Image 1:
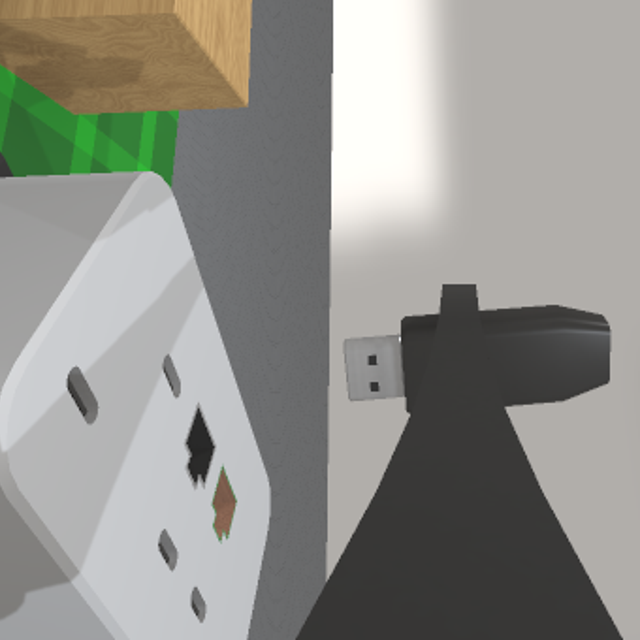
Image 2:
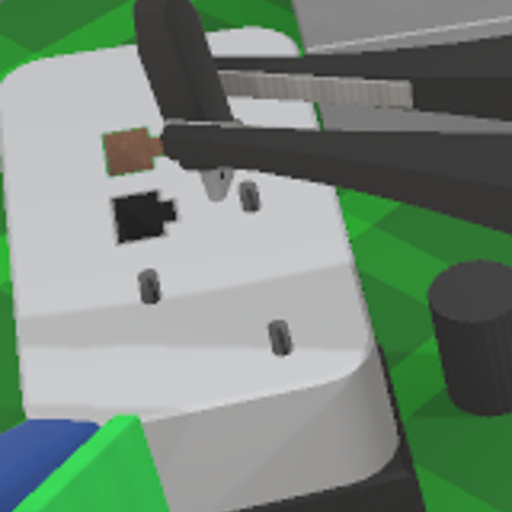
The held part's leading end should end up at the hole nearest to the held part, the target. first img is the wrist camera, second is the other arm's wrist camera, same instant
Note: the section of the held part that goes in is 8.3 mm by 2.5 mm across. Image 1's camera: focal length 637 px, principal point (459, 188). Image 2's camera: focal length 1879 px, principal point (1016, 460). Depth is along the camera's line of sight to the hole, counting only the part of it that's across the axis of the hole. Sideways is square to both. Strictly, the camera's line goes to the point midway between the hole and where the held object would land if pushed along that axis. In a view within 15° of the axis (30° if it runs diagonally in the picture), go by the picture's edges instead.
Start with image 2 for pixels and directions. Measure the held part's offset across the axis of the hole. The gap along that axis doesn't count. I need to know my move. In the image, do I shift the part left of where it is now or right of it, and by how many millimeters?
Right of it, 1.7 mm
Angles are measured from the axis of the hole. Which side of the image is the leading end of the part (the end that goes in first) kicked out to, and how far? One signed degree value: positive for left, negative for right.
-2°
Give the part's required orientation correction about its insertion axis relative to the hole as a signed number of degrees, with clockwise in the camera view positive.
-19°
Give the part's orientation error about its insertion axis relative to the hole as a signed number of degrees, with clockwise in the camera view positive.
19°
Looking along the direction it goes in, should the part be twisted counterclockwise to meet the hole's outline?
Yes.
